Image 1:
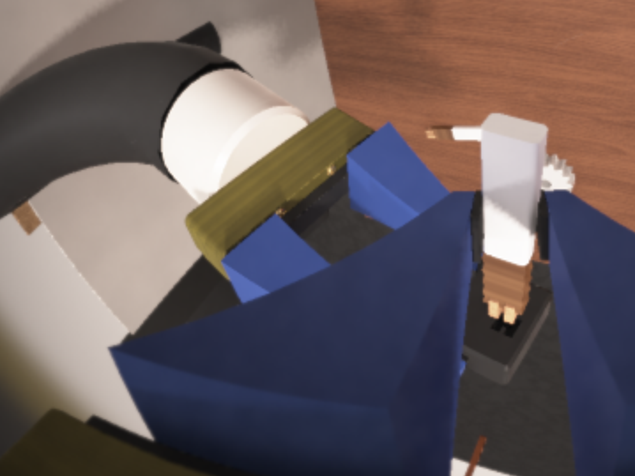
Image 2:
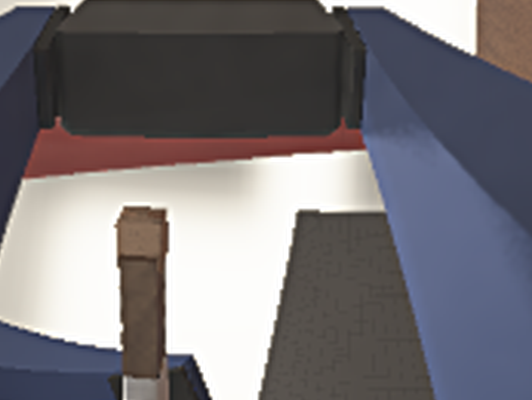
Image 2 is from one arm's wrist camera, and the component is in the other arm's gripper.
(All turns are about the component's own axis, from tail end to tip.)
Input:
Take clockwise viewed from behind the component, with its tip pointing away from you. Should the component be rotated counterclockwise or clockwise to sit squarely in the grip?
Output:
Counterclockwise
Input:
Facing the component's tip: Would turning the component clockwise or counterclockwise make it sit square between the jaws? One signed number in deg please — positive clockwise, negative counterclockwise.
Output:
+22
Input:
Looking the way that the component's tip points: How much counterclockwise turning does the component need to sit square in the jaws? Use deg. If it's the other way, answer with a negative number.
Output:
+22
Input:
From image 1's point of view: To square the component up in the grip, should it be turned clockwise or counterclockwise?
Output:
Counterclockwise
